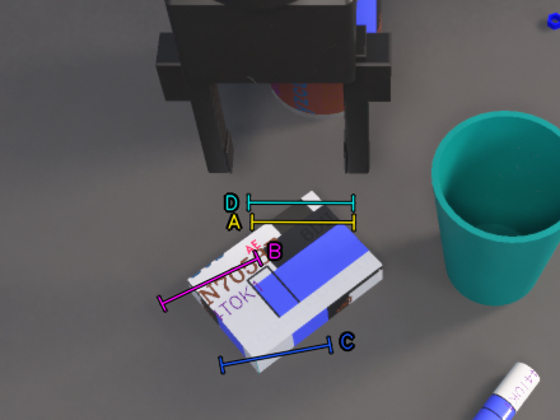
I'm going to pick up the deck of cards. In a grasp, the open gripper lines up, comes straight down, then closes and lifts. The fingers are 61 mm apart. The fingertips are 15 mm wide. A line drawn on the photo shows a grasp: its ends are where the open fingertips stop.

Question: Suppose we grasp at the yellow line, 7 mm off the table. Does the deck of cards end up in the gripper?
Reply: No.
